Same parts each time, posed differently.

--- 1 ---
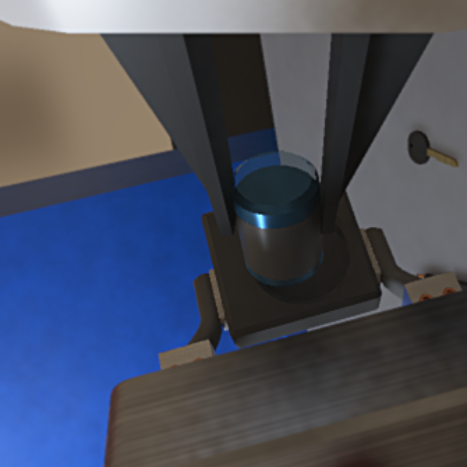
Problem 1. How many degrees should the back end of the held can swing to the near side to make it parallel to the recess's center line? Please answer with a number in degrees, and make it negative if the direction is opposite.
16
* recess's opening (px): (301, 252)
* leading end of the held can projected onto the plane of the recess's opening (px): (286, 268)
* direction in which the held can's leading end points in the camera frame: [0.07, 0.61, 0.79]
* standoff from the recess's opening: 9.2 mm

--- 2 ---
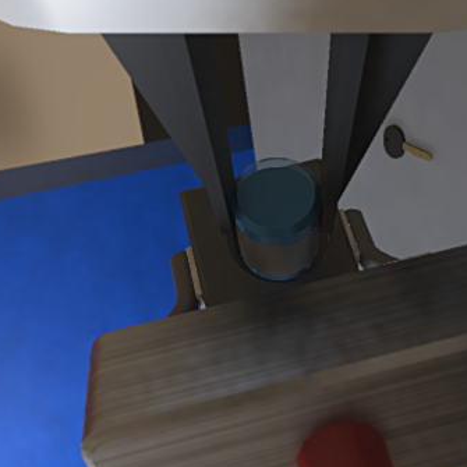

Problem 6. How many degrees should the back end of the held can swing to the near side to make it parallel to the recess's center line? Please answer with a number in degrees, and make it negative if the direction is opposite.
0
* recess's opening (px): (280, 231)
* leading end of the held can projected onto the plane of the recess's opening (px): (279, 250)
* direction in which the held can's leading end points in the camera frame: [0.00, 0.37, 0.93]
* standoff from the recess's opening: 3.8 mm

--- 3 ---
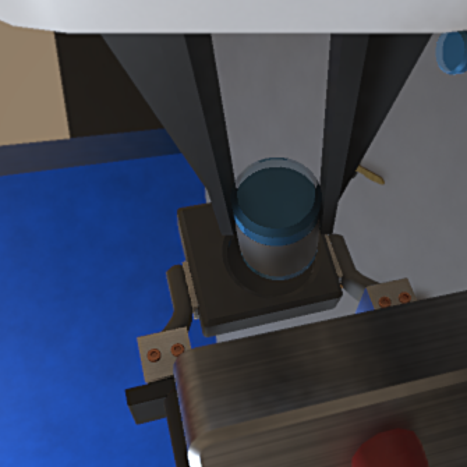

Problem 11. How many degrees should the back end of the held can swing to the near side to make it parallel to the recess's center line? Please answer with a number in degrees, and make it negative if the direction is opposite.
-2
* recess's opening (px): (272, 252)
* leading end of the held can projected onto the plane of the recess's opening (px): (271, 272)
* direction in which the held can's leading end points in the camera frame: [0.00, 0.37, 0.93]
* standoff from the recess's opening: 24.1 mm

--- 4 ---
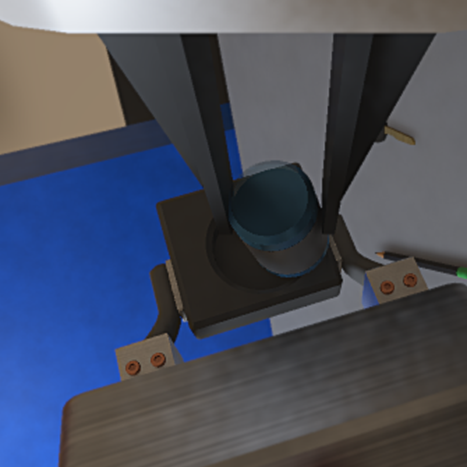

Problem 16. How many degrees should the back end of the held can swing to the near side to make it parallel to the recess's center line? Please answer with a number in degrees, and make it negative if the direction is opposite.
-2
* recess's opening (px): (260, 240)
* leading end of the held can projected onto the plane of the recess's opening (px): (291, 244)
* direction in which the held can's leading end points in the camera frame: [0.17, 0.28, 0.95]
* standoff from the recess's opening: 2.1 mm

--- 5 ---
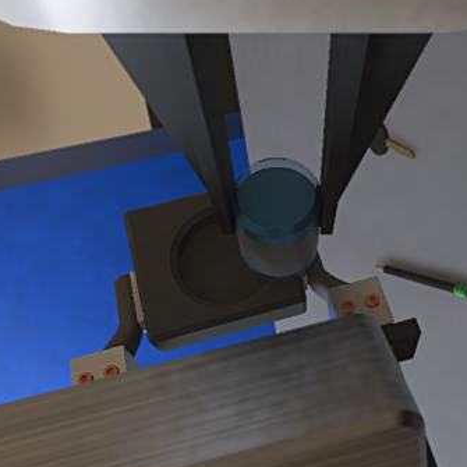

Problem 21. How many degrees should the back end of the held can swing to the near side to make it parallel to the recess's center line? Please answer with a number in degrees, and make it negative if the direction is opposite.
1
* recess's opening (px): (225, 254)
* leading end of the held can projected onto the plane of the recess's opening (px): (279, 247)
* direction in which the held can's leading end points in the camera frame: [0.00, 0.37, 0.93]
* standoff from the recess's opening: 0.6 mm

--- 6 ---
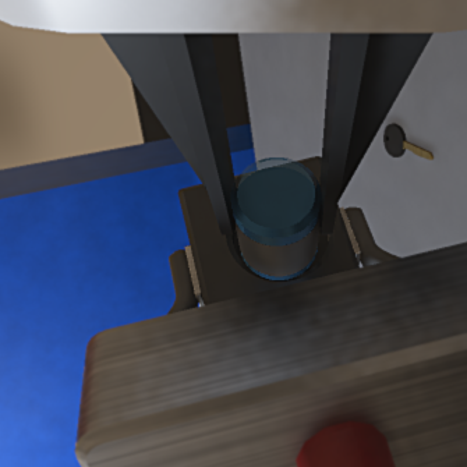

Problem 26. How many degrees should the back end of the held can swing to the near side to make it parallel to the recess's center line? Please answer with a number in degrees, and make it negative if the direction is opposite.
0
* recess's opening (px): (280, 230)
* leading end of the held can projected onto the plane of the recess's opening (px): (279, 248)
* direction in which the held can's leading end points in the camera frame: [0.00, 0.37, 0.93]
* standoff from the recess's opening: 1.5 mm

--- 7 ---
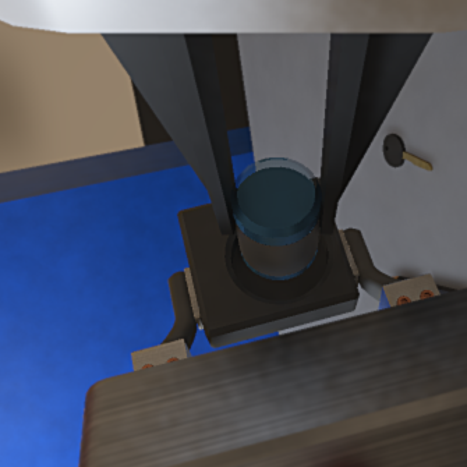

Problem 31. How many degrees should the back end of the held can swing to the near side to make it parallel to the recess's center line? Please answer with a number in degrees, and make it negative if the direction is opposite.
0
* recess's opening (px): (279, 252)
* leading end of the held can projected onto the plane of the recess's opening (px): (279, 252)
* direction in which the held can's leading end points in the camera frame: [0.00, 0.37, 0.93]
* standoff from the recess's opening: 5.2 mm

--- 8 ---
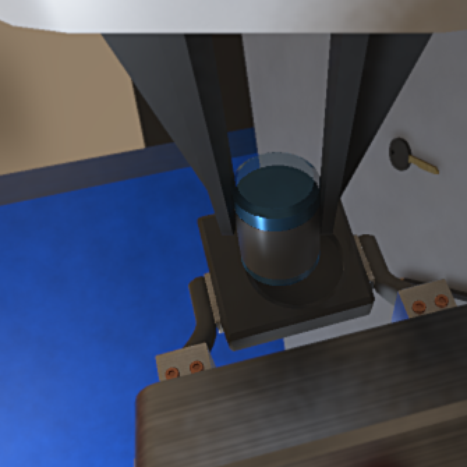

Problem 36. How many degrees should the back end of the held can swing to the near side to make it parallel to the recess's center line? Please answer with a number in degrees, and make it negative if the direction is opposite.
14
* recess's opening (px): (297, 258)
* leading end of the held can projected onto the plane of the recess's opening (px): (281, 270)
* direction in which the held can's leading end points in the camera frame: [0.02, 0.57, 0.82]
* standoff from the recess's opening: 12.7 mm
